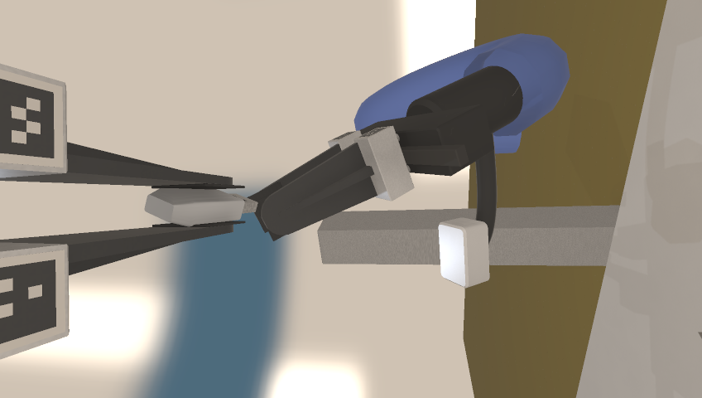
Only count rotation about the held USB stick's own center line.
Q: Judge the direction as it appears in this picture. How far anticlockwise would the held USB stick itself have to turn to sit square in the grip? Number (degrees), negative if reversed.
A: 20

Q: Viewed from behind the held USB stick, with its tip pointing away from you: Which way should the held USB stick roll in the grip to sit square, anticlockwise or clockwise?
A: anticlockwise

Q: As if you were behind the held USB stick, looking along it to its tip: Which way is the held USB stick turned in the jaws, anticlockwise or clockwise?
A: clockwise
